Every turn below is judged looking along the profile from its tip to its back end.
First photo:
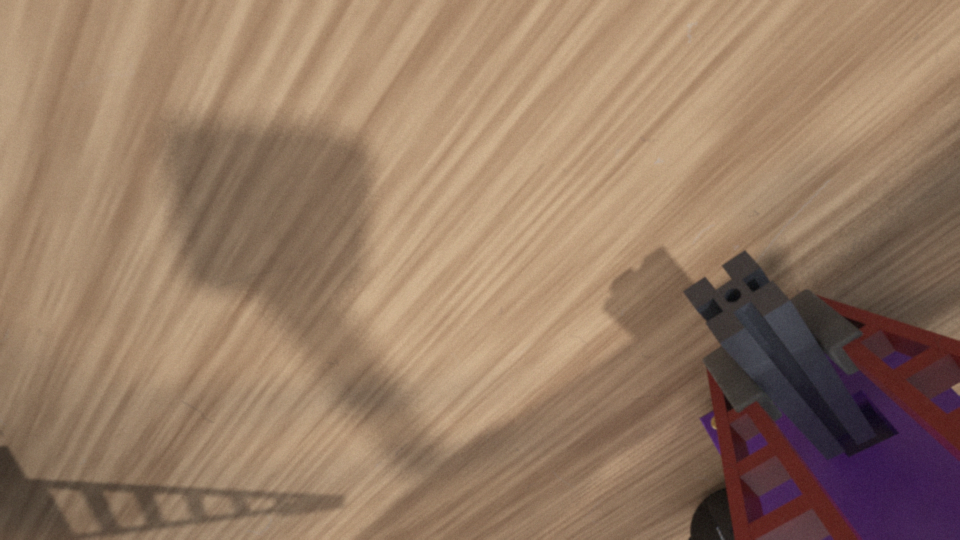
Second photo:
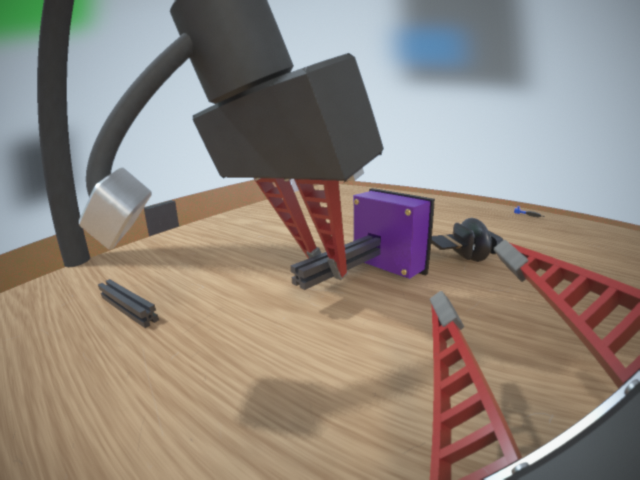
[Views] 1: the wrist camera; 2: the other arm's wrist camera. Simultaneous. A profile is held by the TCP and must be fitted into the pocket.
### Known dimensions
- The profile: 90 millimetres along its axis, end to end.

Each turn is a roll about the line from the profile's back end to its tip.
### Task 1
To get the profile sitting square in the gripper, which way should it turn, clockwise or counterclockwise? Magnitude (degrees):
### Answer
2.8° clockwise
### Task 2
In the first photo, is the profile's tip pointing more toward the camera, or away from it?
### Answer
Away
